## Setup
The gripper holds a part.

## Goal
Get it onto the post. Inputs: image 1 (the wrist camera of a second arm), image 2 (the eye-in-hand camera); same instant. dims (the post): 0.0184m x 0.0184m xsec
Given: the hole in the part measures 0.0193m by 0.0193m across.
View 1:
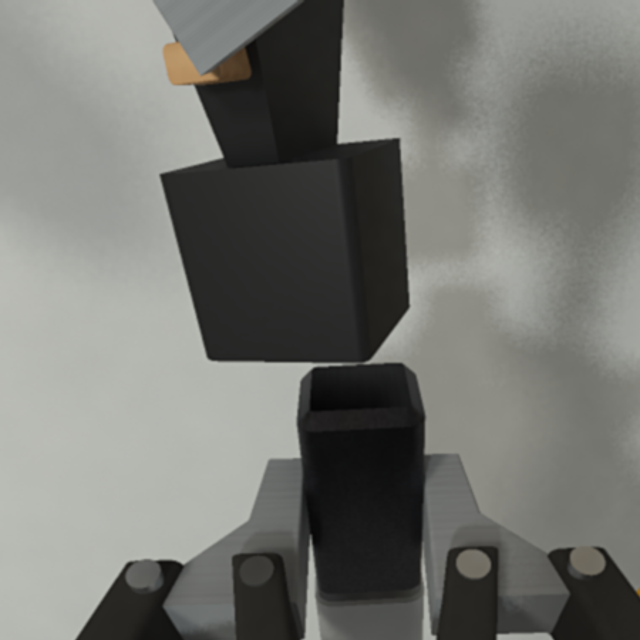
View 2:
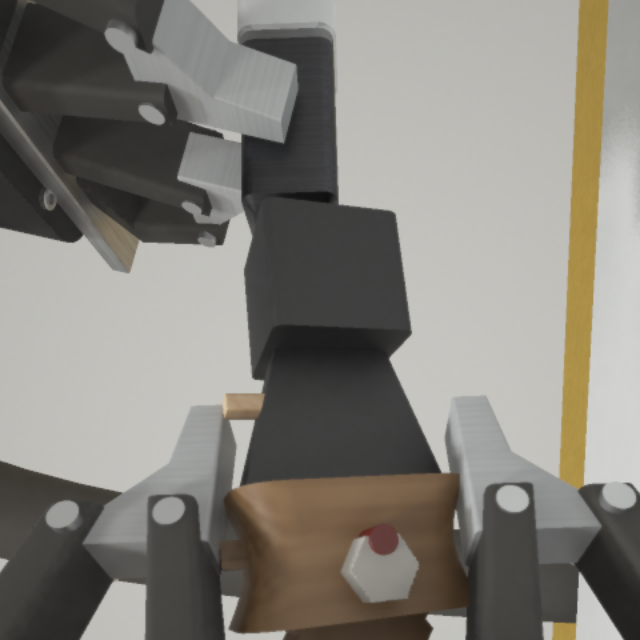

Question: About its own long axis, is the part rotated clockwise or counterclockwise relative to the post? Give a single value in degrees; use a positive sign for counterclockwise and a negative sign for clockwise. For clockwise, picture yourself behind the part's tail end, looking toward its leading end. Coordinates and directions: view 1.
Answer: -18.7
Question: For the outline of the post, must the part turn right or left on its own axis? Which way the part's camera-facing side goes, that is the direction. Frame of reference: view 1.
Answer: Right
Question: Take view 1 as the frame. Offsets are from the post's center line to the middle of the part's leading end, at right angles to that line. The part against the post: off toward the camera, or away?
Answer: away
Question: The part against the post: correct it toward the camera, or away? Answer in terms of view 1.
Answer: toward the camera
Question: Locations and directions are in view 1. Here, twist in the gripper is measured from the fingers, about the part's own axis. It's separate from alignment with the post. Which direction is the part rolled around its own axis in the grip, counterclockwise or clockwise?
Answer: Clockwise
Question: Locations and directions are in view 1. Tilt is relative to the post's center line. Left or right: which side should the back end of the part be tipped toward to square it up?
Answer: Right
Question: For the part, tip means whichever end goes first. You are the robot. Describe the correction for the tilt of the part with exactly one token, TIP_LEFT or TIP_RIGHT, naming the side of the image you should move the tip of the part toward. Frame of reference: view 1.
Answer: TIP_LEFT
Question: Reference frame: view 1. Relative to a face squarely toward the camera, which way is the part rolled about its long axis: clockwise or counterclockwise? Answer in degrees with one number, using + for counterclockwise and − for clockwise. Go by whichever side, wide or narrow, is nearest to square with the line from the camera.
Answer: -23.5
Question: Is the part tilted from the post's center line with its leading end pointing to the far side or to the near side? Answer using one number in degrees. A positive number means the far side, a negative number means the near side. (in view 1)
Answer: -4.2
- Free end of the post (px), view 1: (359, 385)
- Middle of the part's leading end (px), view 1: (314, 332)
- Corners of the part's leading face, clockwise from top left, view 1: (202, 362), (273, 308), (412, 306), (369, 364)
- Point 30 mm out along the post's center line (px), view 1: (347, 152)
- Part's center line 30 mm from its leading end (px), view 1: (276, 83)
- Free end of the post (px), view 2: (293, 230)
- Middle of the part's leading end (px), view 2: (315, 244)
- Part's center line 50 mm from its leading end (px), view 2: (342, 507)
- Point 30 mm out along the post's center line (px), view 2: (296, 375)
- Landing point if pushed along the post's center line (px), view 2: (314, 211)
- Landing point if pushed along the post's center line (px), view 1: (318, 373)
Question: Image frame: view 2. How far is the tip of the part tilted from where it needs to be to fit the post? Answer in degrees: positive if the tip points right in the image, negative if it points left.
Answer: -3.9°
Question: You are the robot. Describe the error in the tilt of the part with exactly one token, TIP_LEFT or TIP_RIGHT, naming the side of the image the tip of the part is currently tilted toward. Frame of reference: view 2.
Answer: TIP_LEFT
